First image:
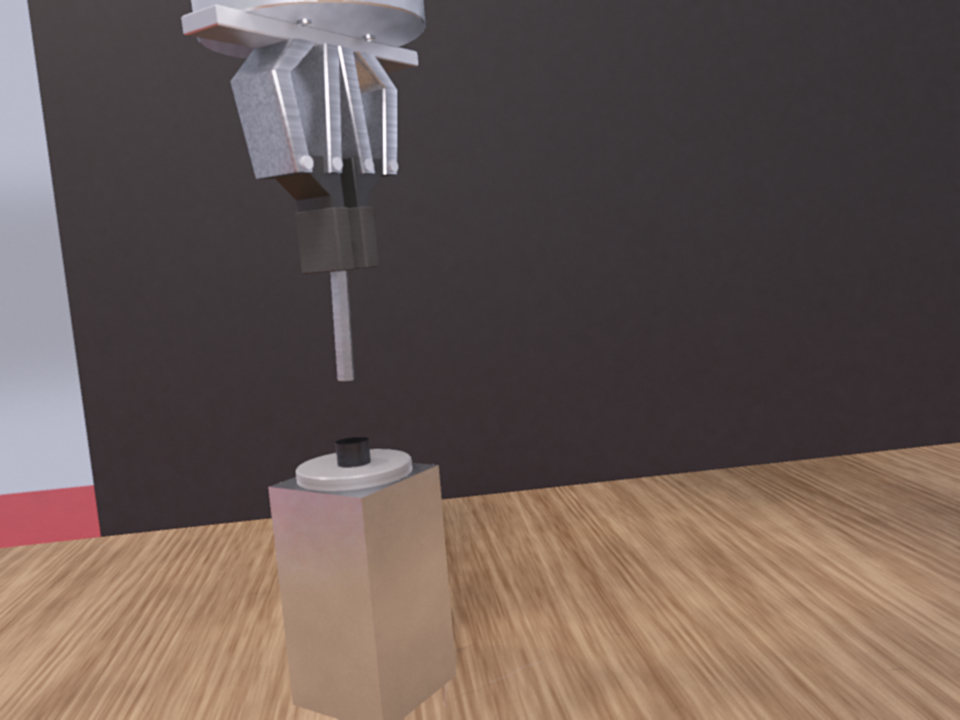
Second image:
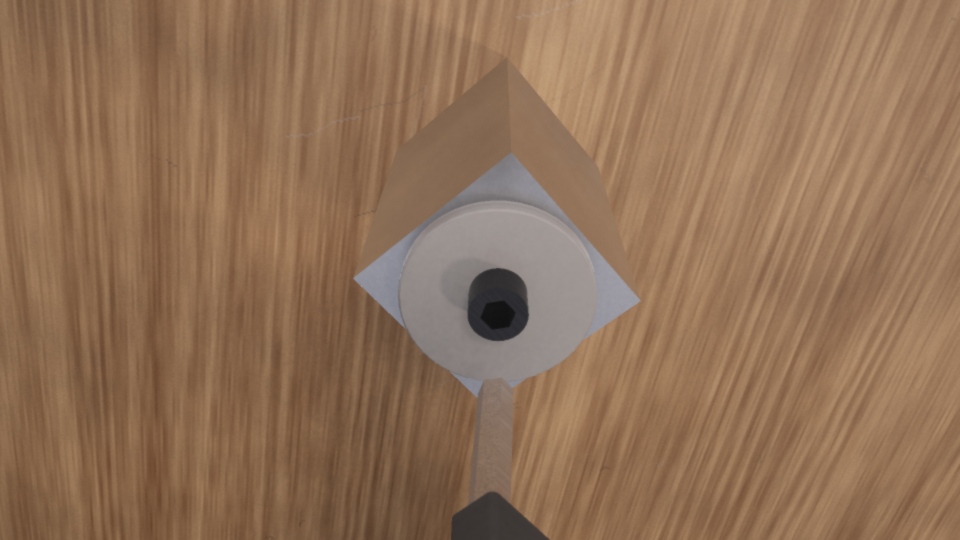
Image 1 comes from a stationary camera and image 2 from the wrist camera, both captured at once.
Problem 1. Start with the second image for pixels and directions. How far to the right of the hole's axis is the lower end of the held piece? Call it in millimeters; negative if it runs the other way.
-0.4
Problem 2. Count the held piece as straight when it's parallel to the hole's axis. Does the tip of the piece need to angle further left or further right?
Further left
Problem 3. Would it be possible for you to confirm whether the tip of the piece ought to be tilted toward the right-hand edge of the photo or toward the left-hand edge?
It ought to be tilted toward the left-hand edge.
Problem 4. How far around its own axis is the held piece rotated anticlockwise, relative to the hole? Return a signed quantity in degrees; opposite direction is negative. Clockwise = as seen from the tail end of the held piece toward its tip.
0
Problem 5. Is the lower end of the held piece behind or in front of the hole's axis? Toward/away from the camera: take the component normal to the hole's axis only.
Behind
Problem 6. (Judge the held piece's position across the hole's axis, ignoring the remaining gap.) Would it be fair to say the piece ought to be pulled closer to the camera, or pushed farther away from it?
pulled
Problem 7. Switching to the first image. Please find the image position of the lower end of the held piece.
(346, 380)
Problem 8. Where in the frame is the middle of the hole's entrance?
(352, 440)
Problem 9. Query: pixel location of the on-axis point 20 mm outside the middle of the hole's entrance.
(347, 389)
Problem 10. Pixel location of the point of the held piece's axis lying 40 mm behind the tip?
(339, 276)
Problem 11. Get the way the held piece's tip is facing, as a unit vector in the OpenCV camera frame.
[0.05, 0.99, 0.10]
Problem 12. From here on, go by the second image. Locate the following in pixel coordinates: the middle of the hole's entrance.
(498, 315)
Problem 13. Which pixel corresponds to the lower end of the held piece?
(495, 390)
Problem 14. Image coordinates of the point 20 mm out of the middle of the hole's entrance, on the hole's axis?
(498, 368)
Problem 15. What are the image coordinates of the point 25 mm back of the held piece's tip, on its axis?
(490, 484)
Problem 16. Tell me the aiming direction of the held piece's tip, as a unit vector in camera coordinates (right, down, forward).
[0.05, -0.47, 0.88]
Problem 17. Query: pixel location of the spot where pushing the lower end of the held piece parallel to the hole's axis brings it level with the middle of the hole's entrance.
(496, 325)
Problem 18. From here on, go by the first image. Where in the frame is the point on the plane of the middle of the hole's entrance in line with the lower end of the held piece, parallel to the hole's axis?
(352, 439)
